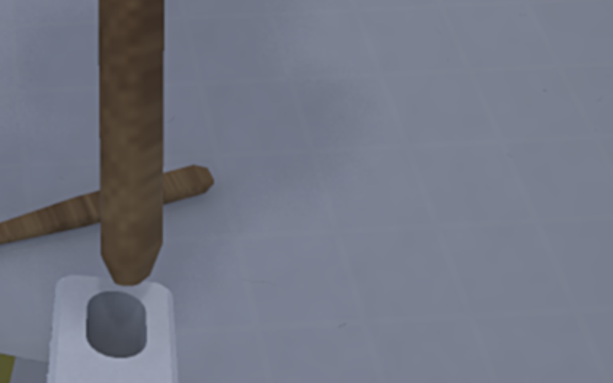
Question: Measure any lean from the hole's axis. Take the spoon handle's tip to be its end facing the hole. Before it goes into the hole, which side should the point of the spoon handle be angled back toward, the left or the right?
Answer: It should be angled back toward the left.

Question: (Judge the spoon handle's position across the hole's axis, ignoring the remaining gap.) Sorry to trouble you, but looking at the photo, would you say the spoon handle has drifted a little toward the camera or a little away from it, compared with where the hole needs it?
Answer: away

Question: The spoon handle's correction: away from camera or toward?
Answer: Toward the camera.

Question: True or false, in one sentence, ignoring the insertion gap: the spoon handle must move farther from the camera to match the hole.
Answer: False, it must not move farther from the camera.

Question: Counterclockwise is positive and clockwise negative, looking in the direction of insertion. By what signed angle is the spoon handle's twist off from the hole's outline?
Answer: -24.3°

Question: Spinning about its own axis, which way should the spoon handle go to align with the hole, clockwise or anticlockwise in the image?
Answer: It should go anticlockwise.

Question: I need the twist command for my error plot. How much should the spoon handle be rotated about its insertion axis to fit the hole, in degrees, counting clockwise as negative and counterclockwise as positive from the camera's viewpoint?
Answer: 24.3°

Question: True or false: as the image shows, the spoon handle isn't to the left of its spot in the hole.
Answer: True

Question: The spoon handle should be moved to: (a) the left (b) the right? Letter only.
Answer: a

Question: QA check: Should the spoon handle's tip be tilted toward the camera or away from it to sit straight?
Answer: The tip should be tilted 18.5° away from the camera.

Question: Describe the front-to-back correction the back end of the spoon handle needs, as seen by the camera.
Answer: Leaning toward the camera

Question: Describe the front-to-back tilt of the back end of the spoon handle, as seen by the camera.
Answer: Leaning away from the camera
